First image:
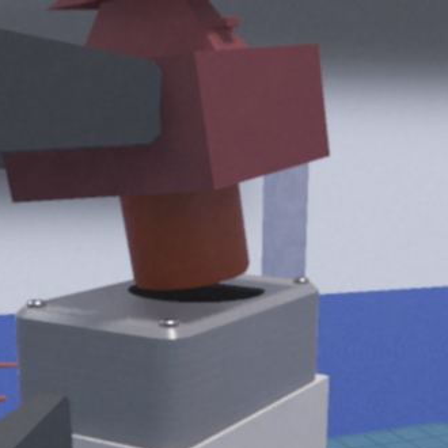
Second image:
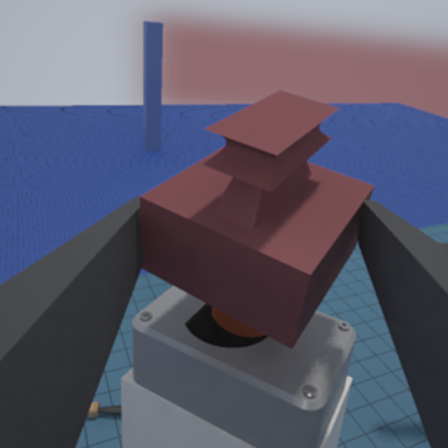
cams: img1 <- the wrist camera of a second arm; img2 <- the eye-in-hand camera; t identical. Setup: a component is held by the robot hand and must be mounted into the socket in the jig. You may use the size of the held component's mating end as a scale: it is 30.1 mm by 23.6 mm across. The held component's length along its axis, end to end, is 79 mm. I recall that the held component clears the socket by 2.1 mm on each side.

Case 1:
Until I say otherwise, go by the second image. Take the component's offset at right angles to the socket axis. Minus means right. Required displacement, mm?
6.5 mm

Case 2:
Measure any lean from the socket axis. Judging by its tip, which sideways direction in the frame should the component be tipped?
Right

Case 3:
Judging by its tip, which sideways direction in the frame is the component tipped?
Left

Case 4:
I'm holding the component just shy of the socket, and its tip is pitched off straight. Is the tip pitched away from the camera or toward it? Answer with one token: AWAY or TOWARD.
AWAY

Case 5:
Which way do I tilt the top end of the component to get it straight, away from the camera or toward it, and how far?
Away from the camera, 8.5 degrees
